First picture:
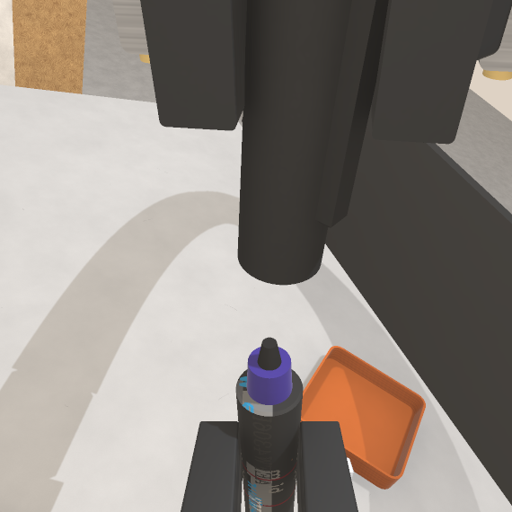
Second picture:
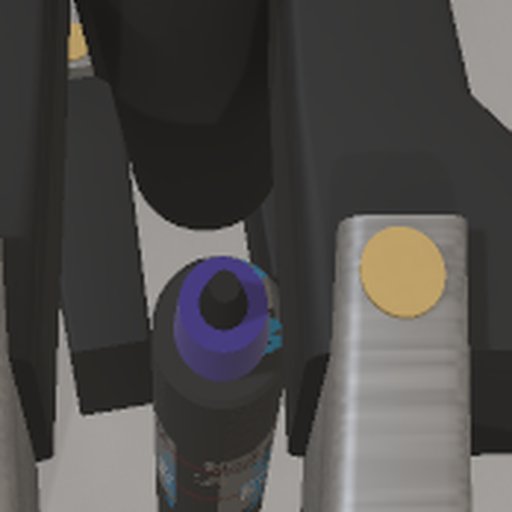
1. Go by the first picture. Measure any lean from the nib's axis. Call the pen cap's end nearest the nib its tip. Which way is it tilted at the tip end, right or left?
left
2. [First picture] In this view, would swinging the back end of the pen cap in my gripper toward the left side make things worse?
No
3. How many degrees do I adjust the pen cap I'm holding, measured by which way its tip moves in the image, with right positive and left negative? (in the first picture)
4°
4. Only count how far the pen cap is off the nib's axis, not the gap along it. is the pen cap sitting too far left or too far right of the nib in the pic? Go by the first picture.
too far right
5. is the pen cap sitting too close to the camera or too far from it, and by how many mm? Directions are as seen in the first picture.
too close to the camera, 4 mm
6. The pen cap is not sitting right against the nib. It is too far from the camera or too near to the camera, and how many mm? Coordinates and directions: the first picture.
Too near to the camera, by 4 mm.
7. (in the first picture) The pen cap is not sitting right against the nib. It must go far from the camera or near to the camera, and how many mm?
Far from the camera, by 4 mm.
